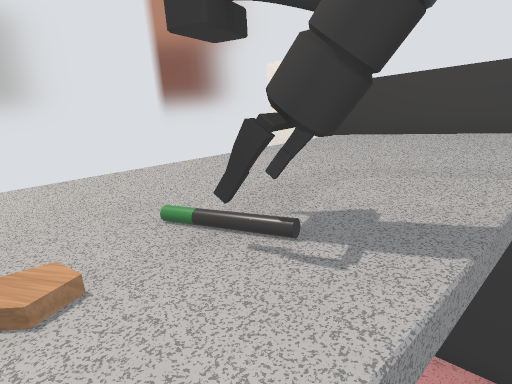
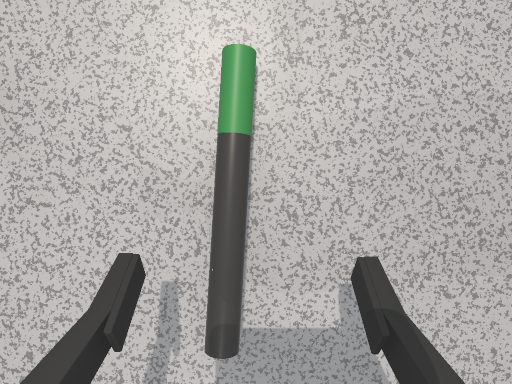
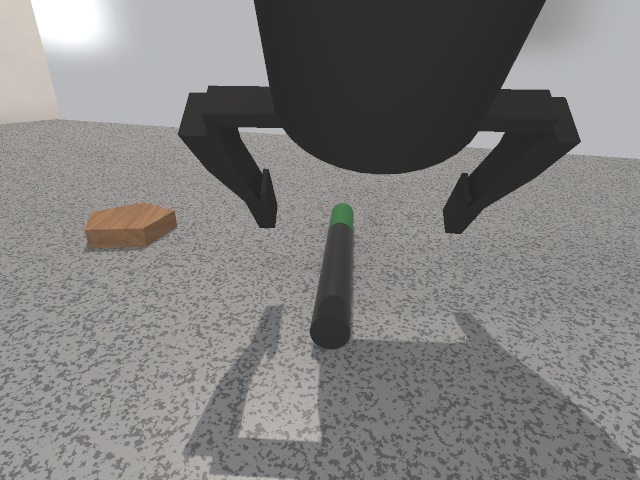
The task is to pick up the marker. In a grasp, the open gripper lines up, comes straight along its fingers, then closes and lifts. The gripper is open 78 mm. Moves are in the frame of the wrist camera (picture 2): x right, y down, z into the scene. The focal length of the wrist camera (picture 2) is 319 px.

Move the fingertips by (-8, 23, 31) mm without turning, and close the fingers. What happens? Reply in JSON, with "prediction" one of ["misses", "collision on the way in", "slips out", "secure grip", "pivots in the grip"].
{"prediction": "secure grip"}

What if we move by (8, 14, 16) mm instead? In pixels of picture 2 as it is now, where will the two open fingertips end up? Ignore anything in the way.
(176, 288) and (361, 290)

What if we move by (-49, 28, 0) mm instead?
(11, 340) and (223, 342)

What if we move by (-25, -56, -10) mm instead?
(60, 105) and (290, 110)

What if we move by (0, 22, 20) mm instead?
(159, 304) and (339, 306)

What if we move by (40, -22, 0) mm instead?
(252, 206) and (462, 209)

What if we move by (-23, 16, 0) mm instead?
(80, 306) and (291, 309)

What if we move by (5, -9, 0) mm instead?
(157, 240) and (367, 243)

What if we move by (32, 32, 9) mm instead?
(232, 339) and (427, 341)
